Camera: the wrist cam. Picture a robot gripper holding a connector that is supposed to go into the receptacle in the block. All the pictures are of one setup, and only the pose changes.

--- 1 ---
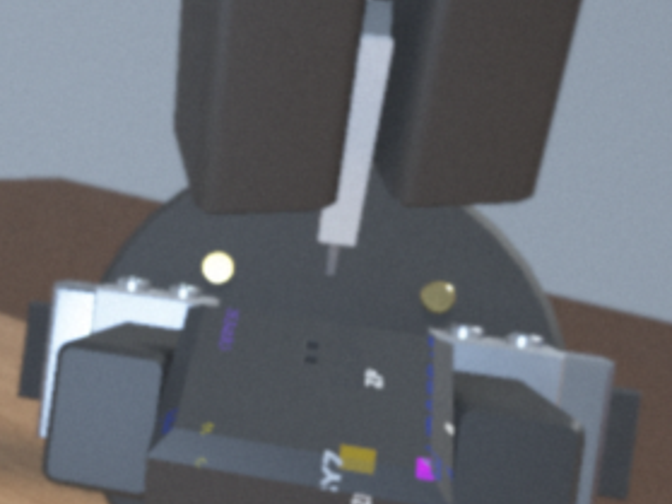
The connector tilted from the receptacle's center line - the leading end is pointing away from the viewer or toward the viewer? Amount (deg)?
Away, 9.1°
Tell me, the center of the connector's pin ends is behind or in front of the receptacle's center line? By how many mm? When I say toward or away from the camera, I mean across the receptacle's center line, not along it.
In front, 0.7 mm
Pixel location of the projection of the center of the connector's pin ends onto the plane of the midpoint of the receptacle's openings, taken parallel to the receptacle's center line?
(318, 357)

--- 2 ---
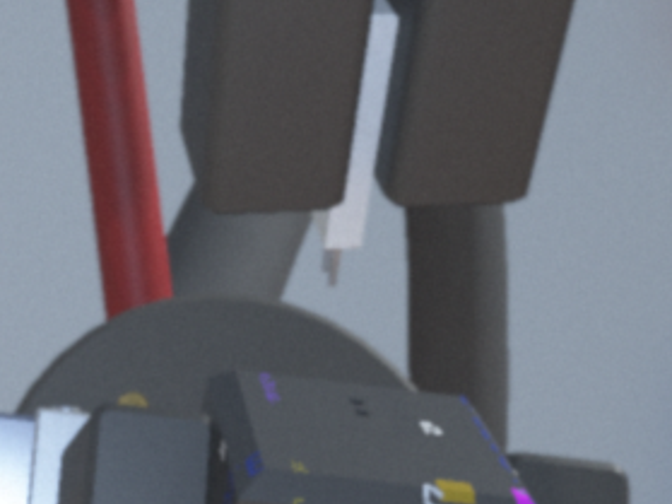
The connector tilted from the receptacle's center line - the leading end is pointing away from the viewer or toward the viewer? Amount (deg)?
Away, 16.9°
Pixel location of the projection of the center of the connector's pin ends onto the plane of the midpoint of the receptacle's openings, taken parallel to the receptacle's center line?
(302, 400)

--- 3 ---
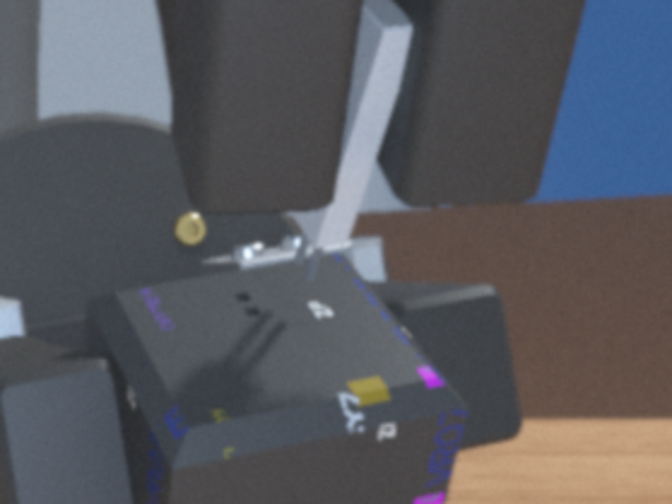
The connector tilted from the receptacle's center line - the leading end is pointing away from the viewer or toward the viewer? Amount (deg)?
Away, 3.4°
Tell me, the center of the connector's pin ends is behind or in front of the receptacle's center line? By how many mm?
Behind, 3.1 mm
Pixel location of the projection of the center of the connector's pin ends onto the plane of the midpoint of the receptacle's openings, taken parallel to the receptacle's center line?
(300, 292)

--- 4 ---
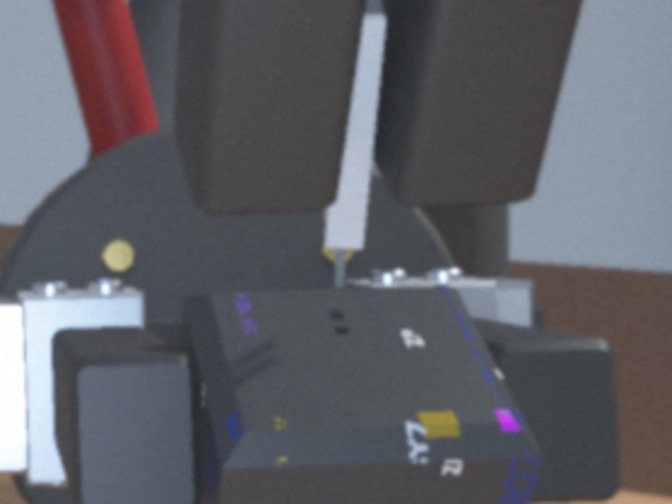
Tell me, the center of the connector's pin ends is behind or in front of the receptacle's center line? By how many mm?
Behind, 1.0 mm
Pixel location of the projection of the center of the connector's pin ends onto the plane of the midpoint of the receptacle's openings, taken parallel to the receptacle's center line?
(332, 315)
